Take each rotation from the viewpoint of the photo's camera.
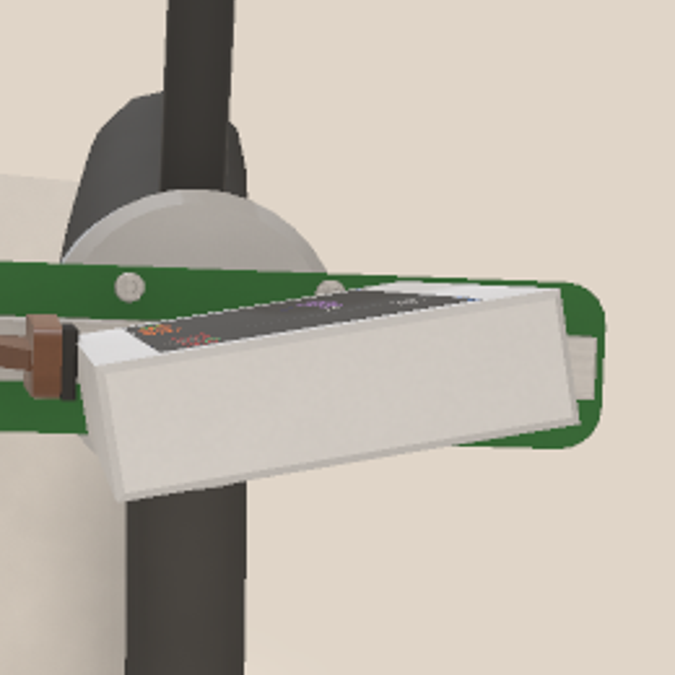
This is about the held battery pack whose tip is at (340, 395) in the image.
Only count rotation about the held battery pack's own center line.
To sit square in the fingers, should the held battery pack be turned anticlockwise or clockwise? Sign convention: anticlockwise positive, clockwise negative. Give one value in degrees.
-11
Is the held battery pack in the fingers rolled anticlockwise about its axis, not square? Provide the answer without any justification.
Yes
